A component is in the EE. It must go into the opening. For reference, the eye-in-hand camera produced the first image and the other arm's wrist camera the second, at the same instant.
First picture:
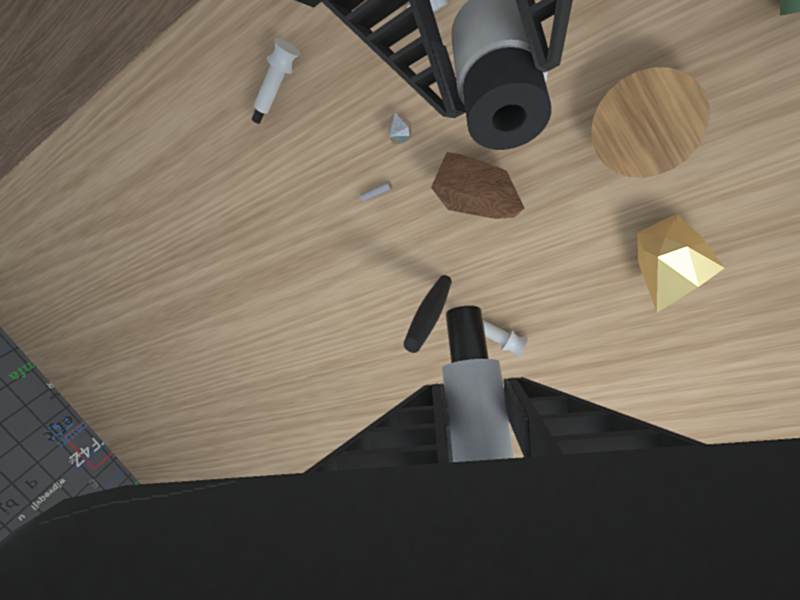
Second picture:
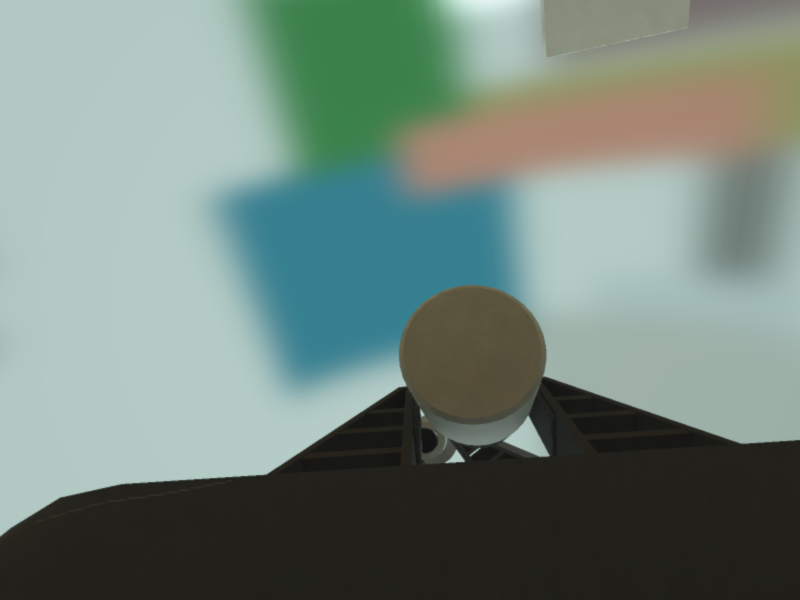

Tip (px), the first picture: (463, 311)
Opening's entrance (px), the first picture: (508, 119)
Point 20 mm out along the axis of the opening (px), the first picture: (519, 172)
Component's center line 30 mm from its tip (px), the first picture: (479, 434)
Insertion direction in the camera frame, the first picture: [-0.02, -0.88, 0.47]
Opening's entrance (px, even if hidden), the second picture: (476, 401)
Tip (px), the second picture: (424, 440)
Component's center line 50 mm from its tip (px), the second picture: (431, 439)
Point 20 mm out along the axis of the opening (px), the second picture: (478, 416)
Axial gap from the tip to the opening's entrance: 54.5 mm
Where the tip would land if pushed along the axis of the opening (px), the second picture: (399, 409)
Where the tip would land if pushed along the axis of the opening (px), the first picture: (447, 151)
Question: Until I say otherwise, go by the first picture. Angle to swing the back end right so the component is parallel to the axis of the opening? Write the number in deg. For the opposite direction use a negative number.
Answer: -1
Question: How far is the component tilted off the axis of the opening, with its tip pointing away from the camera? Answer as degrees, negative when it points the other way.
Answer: -9
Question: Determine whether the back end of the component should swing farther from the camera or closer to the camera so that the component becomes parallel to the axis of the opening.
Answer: Closer
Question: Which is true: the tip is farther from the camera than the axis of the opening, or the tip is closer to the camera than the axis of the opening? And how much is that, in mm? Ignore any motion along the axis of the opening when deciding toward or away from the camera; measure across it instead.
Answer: Farther, 7.6 mm
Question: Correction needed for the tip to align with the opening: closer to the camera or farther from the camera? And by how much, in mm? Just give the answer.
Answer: Closer, 7.6 mm
